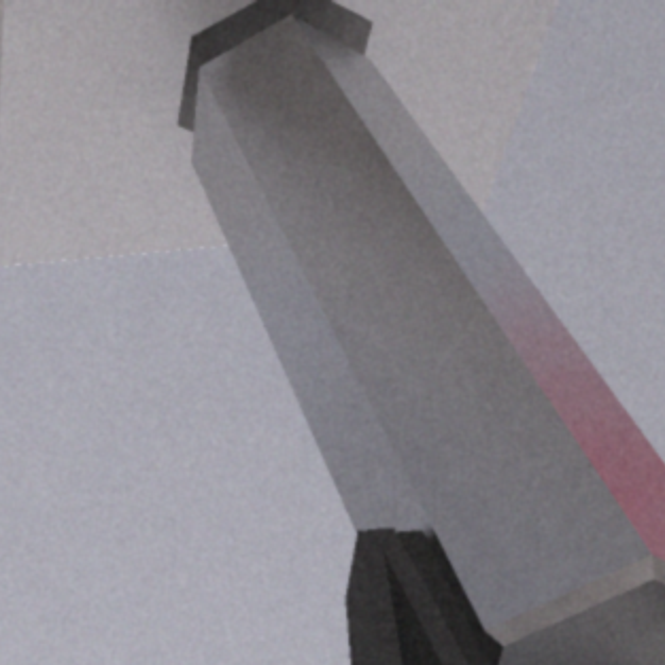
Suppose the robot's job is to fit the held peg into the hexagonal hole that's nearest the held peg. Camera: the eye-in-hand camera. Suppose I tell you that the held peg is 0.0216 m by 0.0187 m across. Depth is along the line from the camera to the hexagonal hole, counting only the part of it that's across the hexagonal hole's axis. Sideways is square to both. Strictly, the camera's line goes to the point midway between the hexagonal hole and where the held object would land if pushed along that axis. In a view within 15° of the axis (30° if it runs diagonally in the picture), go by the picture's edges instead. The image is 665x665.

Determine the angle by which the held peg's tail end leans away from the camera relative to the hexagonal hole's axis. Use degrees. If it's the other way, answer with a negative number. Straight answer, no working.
-15
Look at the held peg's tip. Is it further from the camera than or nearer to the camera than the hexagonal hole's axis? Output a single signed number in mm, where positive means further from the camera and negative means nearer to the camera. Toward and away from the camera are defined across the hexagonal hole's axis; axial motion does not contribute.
-0.7
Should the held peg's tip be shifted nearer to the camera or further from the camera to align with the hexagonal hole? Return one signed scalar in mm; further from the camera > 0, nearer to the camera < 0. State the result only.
0.7
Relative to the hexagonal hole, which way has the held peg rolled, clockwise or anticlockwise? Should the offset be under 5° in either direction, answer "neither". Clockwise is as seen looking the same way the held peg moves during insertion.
neither
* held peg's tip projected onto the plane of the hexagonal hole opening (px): [263, 74]
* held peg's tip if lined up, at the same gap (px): [287, 108]
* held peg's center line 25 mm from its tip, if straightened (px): [343, 262]
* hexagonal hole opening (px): [273, 74]
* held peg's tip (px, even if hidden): [277, 108]
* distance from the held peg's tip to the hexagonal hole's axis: 1.2 mm
